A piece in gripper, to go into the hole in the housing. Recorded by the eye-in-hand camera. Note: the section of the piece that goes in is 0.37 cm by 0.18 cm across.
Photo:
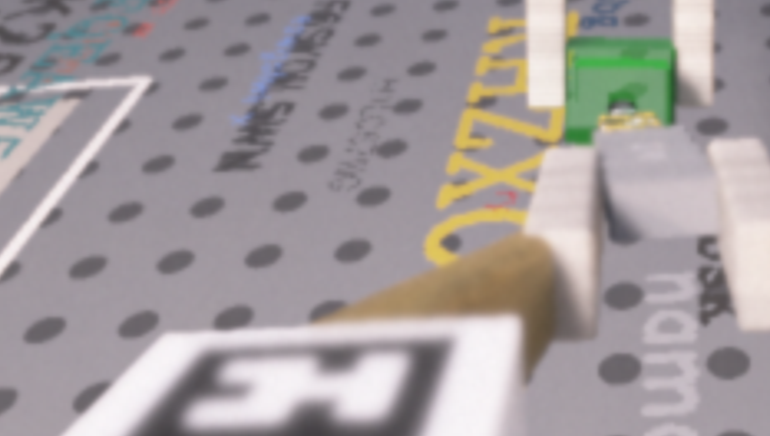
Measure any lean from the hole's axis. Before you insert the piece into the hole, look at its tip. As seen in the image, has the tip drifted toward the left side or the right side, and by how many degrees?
The left side, 2 degrees
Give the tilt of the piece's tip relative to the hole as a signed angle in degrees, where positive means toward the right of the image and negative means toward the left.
-2°
